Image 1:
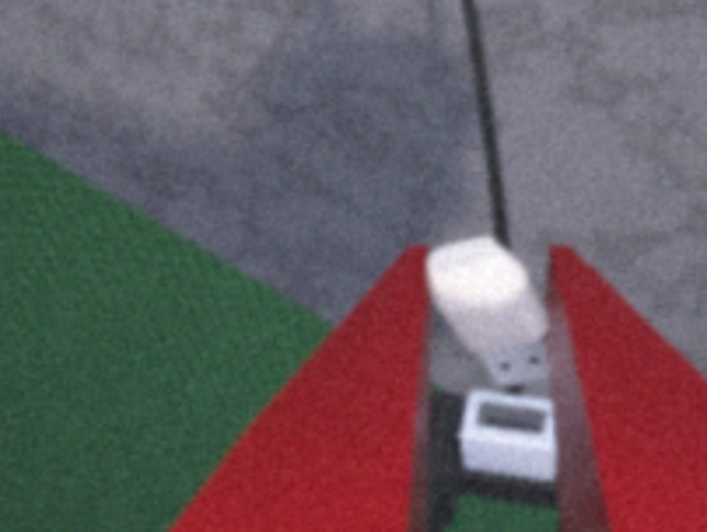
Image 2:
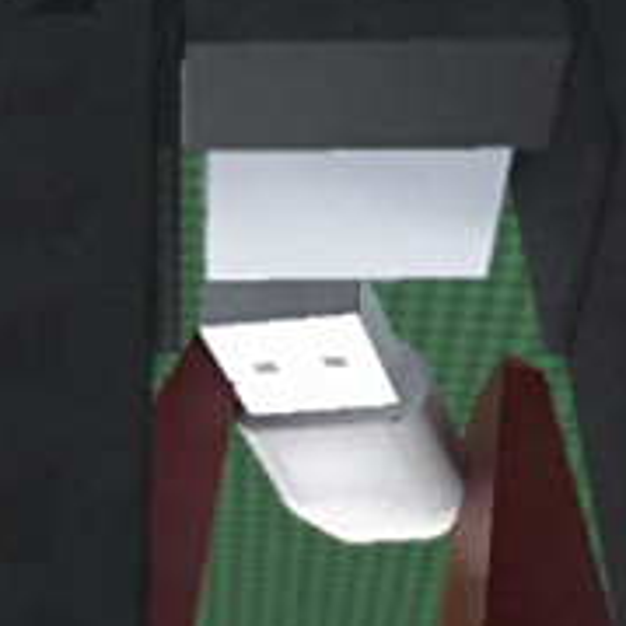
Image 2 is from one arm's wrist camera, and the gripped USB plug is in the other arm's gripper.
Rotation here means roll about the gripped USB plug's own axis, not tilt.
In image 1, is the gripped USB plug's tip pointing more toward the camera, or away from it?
away
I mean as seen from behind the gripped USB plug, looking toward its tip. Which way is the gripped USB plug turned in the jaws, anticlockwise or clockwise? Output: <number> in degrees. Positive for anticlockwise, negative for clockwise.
-4
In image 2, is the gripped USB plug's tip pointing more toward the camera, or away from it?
toward
